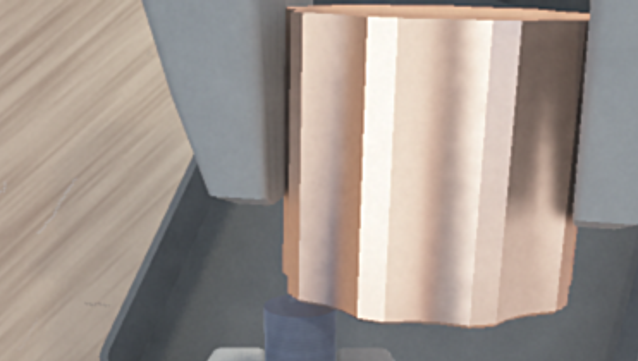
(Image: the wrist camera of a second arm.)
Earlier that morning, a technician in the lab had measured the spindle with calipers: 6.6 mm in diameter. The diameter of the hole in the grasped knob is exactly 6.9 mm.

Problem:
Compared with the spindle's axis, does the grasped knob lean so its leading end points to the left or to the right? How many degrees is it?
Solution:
Left, 1 degree
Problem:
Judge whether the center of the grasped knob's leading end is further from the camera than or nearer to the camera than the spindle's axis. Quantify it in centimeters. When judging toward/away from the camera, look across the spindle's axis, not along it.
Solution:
Nearer, 0.2 cm
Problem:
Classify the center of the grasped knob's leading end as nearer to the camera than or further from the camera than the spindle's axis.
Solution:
Nearer
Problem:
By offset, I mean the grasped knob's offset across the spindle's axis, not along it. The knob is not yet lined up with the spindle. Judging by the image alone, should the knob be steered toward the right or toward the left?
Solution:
Toward the left
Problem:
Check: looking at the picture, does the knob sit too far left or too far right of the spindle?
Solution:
Too far right
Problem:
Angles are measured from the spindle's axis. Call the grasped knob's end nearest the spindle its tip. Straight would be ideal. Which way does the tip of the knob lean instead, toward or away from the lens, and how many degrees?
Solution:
Toward the lens, 2°
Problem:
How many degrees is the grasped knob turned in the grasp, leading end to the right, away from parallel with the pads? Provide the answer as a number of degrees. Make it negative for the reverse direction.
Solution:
-1
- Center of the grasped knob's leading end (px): (425, 284)
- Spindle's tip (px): (300, 305)
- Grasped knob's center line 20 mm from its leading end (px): (439, 44)
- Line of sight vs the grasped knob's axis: 75 degrees
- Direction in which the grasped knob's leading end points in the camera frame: [-0.02, 0.93, 0.38]
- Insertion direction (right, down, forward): [0.00, 0.91, 0.41]
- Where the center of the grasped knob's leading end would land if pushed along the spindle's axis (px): (424, 314)
